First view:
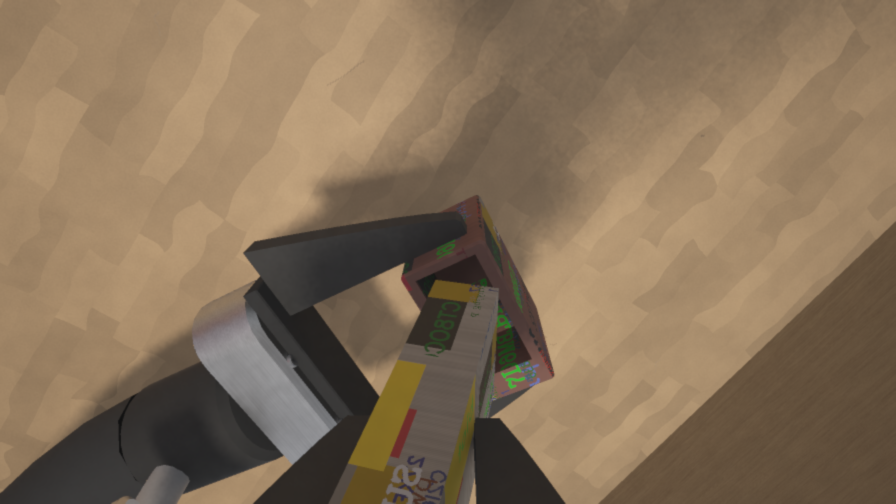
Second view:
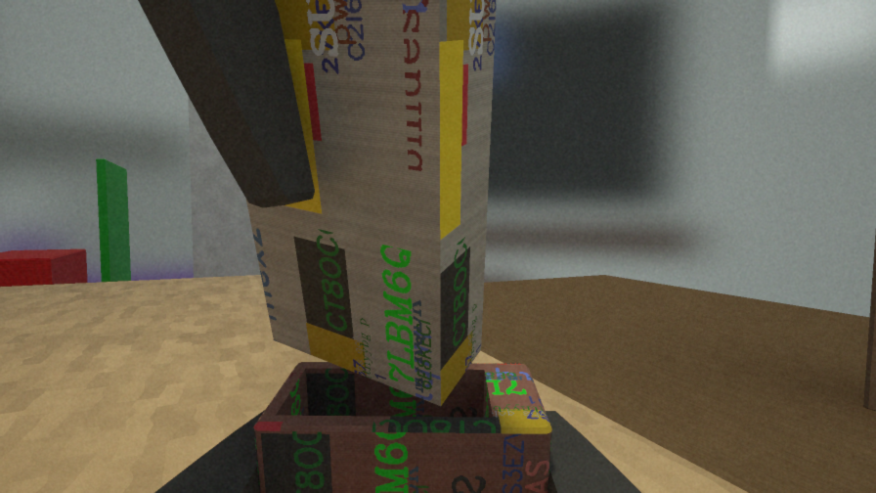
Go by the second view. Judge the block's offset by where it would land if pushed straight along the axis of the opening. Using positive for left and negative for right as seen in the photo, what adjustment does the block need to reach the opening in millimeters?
-2.9 mm
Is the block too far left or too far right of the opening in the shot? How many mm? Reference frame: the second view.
Left, 2.9 mm
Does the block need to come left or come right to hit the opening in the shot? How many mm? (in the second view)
Right, 2.9 mm
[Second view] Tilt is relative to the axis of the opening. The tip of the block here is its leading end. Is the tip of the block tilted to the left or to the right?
The tip is tilted to the right.
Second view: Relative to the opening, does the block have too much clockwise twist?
Yes.
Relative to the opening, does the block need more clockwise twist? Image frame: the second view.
No.
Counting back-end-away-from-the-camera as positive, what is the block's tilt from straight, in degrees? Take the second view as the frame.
-14 degrees
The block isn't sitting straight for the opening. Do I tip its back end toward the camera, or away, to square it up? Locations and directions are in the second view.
Away
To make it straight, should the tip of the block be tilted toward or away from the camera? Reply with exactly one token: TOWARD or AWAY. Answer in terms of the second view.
TOWARD
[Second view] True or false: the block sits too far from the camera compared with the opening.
False
